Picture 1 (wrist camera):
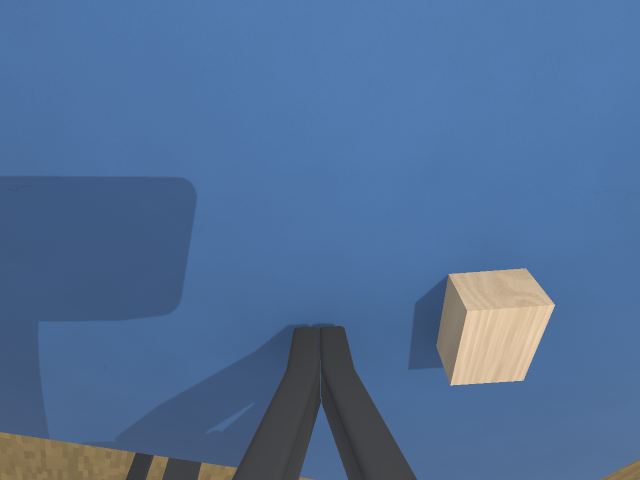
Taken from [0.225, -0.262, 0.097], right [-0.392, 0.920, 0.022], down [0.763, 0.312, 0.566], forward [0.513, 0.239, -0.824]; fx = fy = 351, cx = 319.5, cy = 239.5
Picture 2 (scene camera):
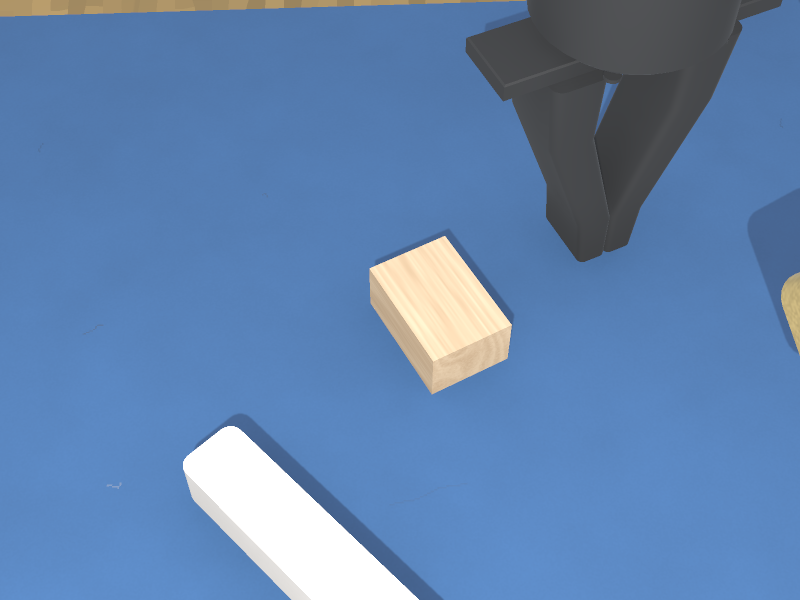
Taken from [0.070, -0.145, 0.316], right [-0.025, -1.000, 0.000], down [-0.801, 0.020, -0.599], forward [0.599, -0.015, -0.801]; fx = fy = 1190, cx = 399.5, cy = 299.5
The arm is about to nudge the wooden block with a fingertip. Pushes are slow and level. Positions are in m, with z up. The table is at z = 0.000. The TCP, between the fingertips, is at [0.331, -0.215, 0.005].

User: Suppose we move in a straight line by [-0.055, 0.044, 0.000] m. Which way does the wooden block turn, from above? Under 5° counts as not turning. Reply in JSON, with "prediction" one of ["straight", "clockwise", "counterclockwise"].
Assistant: {"prediction": "clockwise"}
